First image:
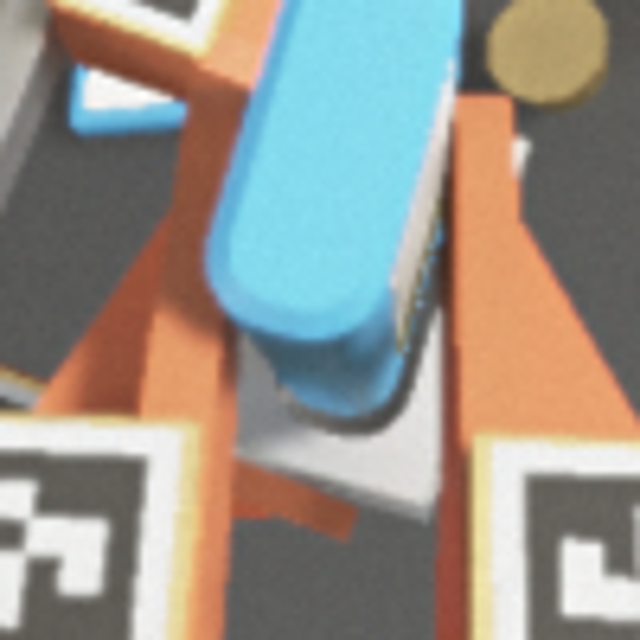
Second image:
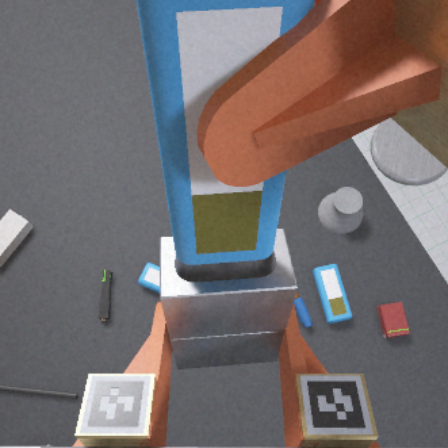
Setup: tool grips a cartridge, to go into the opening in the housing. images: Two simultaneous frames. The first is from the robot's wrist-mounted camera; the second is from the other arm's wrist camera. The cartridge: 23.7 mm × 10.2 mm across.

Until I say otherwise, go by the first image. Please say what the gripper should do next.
It's lined up and straight, so guide it straight in.

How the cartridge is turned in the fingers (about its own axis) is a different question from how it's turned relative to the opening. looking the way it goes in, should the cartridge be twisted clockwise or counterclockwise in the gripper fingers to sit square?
counterclockwise

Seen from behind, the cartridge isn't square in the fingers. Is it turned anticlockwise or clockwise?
clockwise
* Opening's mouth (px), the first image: (368, 291)
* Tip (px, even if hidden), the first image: (363, 278)
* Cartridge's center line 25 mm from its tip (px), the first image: (353, 224)
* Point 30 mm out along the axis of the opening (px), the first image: (354, 229)
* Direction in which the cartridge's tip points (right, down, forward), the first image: [0.09, 0.17, 0.98]
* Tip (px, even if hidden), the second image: (224, 250)
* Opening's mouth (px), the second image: (225, 260)
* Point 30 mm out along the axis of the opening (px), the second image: (226, 156)
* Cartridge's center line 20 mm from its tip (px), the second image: (224, 182)
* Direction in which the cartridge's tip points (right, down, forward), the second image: [0.01, 0.51, 0.86]
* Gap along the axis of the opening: 4.5 mm
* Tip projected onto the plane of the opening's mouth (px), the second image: (224, 261)
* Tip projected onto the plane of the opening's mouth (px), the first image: (365, 286)
